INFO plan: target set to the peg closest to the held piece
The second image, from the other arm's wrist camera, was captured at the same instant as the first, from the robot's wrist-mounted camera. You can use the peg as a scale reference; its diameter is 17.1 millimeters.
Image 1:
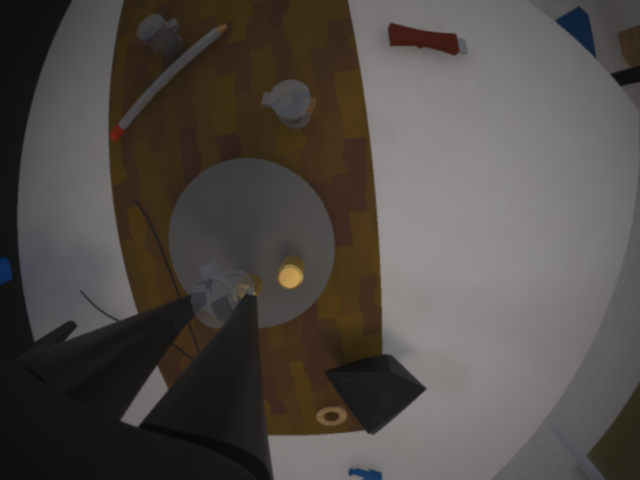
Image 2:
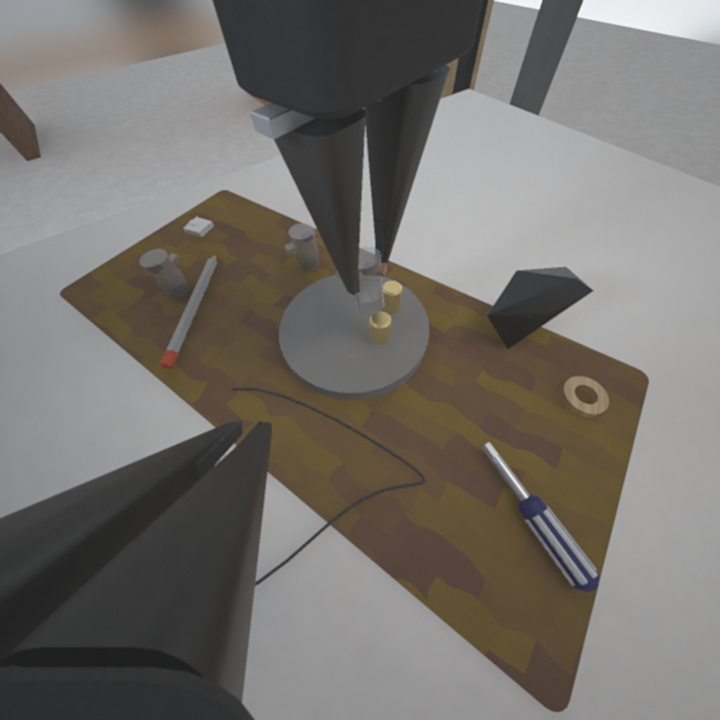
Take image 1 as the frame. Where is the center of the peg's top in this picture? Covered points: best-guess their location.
[242, 296]
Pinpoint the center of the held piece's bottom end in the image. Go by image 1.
[237, 286]
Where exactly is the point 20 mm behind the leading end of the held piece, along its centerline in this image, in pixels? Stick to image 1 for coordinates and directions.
[227, 293]
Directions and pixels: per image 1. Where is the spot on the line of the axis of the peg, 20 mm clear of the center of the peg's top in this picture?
[234, 309]
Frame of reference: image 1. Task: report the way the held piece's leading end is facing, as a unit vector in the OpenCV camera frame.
[-0.01, -0.04, 1.00]
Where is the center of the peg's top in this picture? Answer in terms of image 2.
[380, 318]
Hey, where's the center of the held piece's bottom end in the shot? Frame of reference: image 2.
[370, 305]
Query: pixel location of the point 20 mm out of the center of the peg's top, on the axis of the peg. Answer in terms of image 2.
[381, 300]
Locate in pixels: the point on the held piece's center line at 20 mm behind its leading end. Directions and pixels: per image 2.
[366, 285]
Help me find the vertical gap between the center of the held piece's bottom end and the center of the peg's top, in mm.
8
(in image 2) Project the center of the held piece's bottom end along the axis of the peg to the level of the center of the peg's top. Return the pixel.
[370, 312]
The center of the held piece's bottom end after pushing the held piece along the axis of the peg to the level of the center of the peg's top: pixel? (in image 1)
[240, 282]
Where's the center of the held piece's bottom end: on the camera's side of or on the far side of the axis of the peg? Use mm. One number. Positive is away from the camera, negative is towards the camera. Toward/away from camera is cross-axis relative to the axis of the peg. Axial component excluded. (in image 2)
6
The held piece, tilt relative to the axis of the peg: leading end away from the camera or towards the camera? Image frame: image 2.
Towards
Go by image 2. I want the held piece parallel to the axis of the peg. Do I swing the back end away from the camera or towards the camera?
Towards
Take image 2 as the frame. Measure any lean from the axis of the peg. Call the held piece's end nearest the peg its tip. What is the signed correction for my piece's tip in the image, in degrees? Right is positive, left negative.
-6°
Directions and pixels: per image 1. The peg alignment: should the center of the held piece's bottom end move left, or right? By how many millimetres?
0 mm
